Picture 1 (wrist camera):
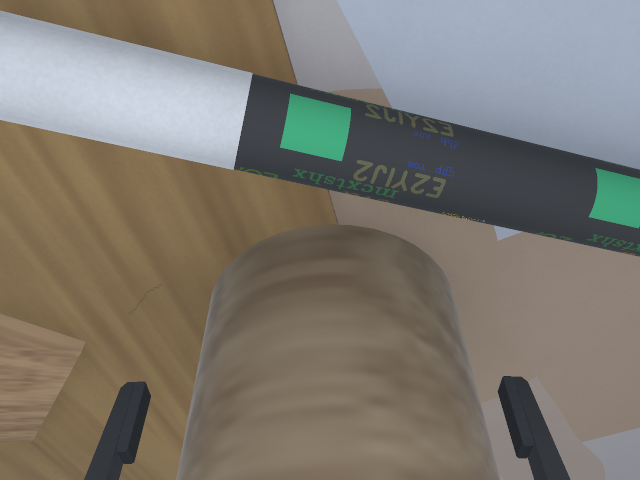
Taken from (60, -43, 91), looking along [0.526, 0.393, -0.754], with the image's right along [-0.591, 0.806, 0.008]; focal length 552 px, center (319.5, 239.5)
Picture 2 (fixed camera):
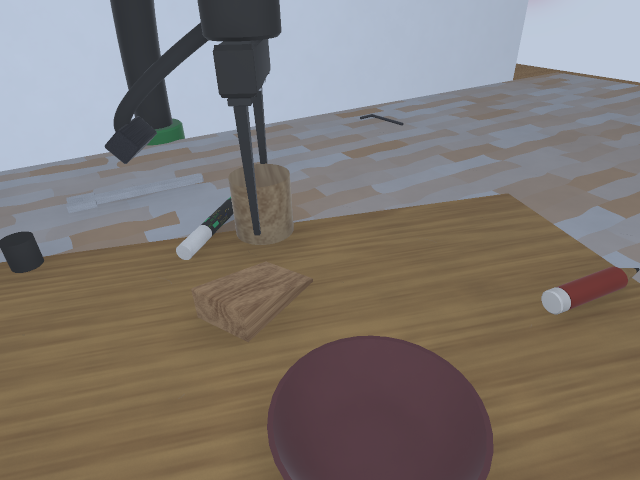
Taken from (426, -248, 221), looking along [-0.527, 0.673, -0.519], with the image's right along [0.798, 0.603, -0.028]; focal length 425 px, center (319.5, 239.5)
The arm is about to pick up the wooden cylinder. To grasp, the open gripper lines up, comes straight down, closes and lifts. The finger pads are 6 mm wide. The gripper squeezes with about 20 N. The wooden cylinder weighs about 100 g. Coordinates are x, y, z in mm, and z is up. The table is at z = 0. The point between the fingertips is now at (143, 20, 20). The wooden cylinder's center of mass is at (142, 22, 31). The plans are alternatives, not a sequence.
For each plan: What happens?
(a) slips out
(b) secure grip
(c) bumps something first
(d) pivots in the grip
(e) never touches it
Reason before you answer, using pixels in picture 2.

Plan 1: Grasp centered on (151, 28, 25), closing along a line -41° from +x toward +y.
Open fingertips: (269, 193) and (277, 226)
Their height above the table: 25 mm
Way in: clear.
The fingers overlap it by 37 mm from their tips.
Width at the pads: 56 mm
Once gripped, the pads press on it about 15° from head-on.
Weight: about 100 g
Center of mass: (262, 203), 10 mm horizontally from the middle of where it's gripped
The pads can hold that.
Answer: b

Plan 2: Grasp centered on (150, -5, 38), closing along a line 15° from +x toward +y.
Open fingertips: (213, 203) and (283, 215)
Their height above the table: 38 mm
Way in: clear.
The fingers overlap it by 24 mm from their tips.
They meet a corner or a slope.
That's too steep for friction to hold.
Answer: a

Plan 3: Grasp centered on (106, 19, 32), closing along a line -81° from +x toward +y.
Open fingertips: (211, 210) and (256, 181)
Their height above the table: 32 mm
Way in: clear.
Between the pads: nothing. They close 4 mm to the side of it.
Answer: e
